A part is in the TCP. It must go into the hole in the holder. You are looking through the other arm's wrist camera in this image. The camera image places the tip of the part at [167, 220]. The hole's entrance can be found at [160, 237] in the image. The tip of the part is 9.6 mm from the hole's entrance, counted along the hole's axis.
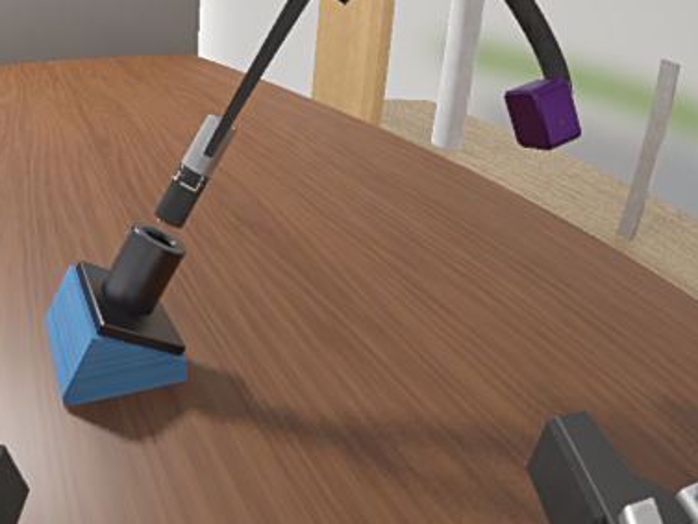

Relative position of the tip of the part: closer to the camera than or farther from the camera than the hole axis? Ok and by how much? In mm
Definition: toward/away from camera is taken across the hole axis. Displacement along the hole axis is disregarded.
Can't tell exactly from this view: somewhere between 10.0 mm closer and 4.0 mm farther. A closer look or another angle would help.
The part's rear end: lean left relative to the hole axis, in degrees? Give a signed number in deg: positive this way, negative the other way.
0
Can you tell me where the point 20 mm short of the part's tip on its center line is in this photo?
[189, 181]
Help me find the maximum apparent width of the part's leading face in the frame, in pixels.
32
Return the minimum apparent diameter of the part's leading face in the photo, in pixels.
7
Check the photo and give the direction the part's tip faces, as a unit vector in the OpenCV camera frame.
[-0.50, 0.84, 0.21]
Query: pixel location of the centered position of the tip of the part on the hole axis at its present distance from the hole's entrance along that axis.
[170, 219]
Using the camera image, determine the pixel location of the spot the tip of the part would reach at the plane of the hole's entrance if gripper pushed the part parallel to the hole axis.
[157, 239]
